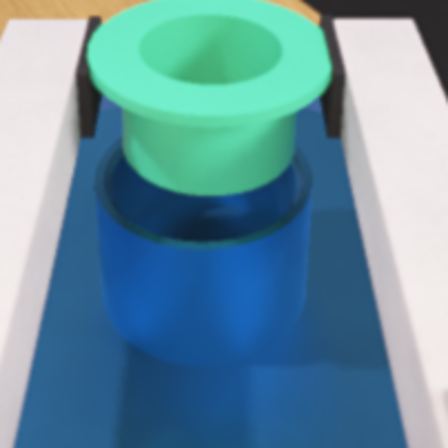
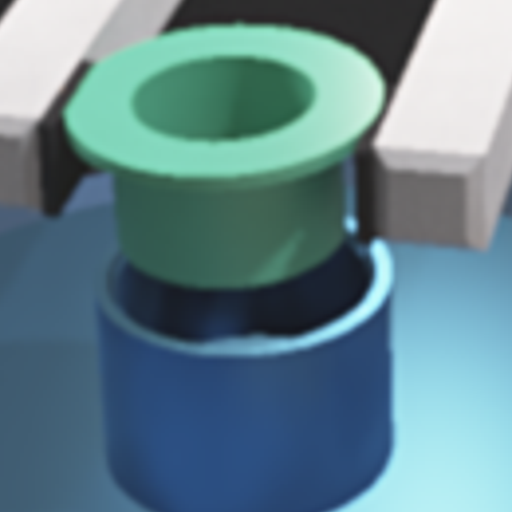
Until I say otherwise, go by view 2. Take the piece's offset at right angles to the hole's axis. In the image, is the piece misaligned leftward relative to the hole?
Yes
